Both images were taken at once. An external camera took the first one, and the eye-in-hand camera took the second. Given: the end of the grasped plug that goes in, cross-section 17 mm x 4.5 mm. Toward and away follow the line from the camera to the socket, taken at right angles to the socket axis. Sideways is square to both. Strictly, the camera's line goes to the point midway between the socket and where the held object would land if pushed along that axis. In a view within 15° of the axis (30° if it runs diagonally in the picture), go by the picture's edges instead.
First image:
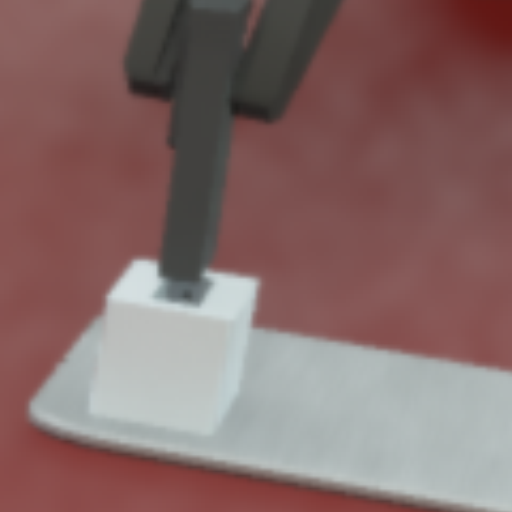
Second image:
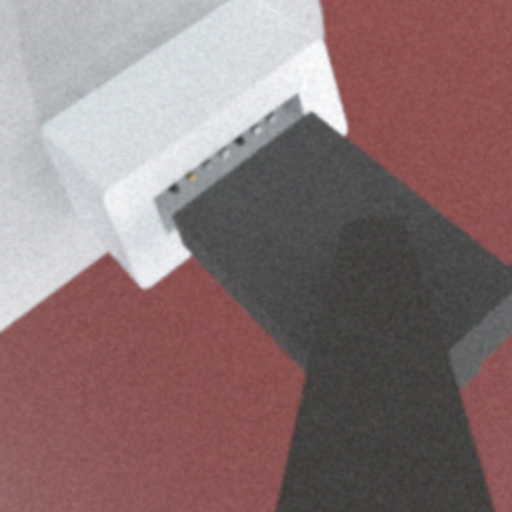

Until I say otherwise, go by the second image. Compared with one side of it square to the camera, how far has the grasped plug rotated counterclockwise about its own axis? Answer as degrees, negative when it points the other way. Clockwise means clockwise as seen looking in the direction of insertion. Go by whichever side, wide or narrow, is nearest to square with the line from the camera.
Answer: -20
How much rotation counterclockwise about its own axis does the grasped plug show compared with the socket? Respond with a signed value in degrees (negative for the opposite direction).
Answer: 0
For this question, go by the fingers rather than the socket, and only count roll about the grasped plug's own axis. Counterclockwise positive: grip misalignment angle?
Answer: +11°
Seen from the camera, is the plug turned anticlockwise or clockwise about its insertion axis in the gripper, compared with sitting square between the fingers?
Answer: Anticlockwise
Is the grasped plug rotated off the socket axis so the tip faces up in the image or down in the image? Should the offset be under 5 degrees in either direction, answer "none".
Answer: none
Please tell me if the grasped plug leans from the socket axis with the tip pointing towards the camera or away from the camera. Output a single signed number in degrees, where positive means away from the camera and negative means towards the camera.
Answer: -2
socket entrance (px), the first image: (184, 289)
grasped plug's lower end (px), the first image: (186, 268)
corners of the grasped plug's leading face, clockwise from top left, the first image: (174, 253), (215, 258), (198, 284), (156, 278)
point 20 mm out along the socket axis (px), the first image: (216, 107)
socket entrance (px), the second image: (234, 161)
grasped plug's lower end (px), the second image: (247, 174)
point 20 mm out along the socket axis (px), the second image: (365, 276)
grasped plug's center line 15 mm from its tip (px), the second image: (345, 264)
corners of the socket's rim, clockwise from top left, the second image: (152, 198), (298, 91), (309, 128), (167, 235)
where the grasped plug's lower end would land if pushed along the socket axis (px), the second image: (234, 163)
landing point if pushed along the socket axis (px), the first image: (182, 288)
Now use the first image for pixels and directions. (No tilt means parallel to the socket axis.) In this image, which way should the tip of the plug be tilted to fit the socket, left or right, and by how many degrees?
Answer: Left, 2 degrees
